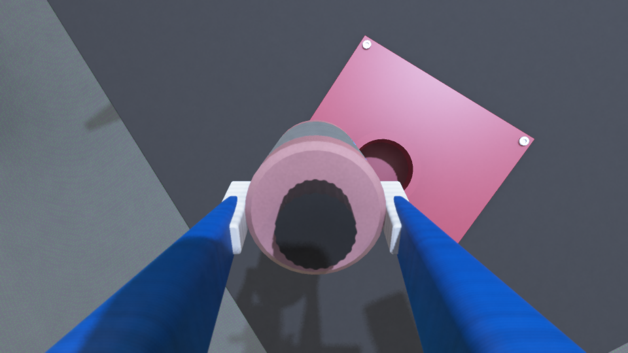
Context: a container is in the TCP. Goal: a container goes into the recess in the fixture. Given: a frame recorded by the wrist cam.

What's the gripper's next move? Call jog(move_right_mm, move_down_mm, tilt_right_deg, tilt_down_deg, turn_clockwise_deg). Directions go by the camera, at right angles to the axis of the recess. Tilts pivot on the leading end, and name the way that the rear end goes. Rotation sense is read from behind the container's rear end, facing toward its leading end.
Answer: jog(32.5, 3.2, -8, -13, 0)
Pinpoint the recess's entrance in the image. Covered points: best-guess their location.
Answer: x=381, y=169
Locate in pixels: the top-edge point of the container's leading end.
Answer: x=315, y=124
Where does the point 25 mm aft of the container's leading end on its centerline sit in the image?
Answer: x=315, y=175
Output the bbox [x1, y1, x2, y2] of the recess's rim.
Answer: [351, 139, 413, 199]
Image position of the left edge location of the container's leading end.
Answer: x=278, y=163
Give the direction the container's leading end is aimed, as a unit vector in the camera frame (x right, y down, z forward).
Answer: [0.00, -0.25, 0.97]
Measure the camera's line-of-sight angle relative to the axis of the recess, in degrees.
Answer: 2
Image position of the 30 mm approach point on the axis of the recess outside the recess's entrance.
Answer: x=383, y=169
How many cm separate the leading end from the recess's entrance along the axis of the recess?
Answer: Can't tell exactly when looking along the axis: probably 7.50 to 10.00 cm. A side view would help.
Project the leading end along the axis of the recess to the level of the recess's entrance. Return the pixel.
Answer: x=333, y=164
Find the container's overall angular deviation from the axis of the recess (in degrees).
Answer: 16
